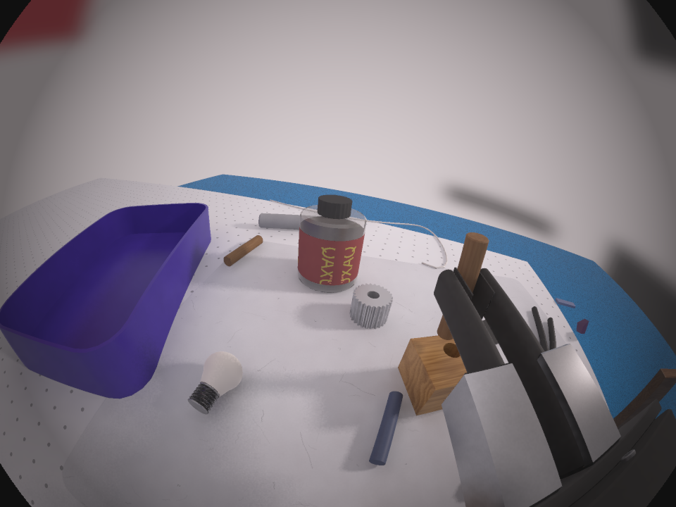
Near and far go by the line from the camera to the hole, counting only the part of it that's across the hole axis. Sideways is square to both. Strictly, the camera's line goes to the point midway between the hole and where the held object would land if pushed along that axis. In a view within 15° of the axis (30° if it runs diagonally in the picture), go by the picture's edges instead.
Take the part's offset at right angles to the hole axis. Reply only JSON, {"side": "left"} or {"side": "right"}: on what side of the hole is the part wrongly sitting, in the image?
{"side": "left"}
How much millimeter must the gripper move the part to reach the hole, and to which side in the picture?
7.7 mm to the right
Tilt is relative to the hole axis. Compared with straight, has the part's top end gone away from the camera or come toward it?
Toward
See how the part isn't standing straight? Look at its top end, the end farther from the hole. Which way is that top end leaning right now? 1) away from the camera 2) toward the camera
2
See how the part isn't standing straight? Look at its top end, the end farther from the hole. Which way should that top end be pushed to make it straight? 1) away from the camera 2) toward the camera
1
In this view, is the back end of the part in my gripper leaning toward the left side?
Yes
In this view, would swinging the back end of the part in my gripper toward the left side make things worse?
Yes
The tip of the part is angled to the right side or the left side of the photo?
It is angled to the right side.
